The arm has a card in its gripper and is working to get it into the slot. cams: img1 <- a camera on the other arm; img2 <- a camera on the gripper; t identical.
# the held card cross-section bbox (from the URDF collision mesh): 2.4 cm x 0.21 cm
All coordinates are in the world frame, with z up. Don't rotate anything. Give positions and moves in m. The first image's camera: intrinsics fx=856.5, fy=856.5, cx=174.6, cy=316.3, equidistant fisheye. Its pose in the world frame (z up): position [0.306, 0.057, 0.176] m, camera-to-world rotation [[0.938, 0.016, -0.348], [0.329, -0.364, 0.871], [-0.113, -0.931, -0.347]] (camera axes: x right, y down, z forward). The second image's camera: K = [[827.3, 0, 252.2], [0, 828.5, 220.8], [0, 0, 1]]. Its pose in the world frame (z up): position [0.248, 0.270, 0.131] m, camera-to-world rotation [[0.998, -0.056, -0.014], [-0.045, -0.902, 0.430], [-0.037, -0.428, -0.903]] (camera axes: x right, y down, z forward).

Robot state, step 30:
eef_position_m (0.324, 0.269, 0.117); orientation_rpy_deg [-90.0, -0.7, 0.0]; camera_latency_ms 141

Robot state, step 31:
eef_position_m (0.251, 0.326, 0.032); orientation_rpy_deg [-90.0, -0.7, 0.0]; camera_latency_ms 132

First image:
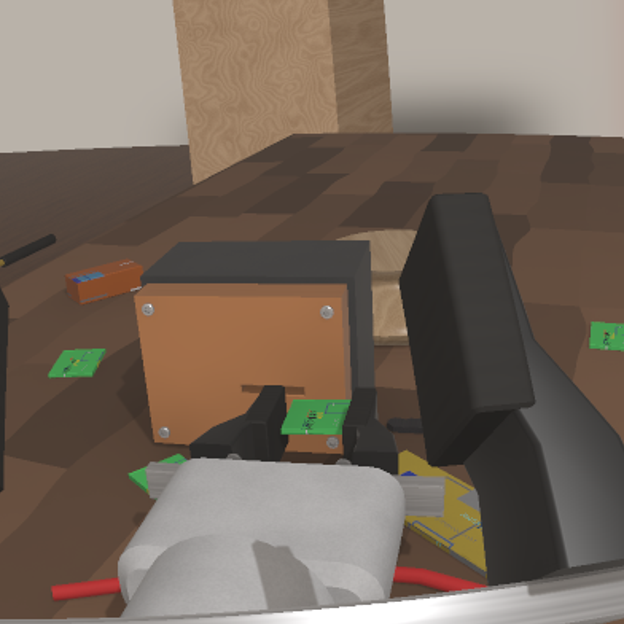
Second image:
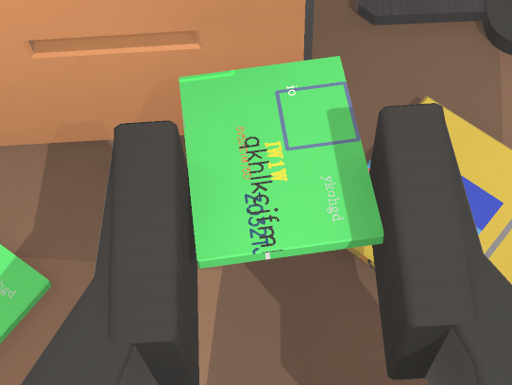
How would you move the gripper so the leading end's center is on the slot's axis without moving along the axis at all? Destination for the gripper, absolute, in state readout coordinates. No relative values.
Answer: (0.229, 0.326, 0.033)
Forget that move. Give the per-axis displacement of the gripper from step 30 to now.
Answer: (-0.073, 0.057, -0.085)
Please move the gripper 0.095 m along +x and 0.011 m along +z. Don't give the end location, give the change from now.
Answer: (0.095, 0.000, 0.011)
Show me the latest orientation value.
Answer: [-90.0, -0.7, 0.0]
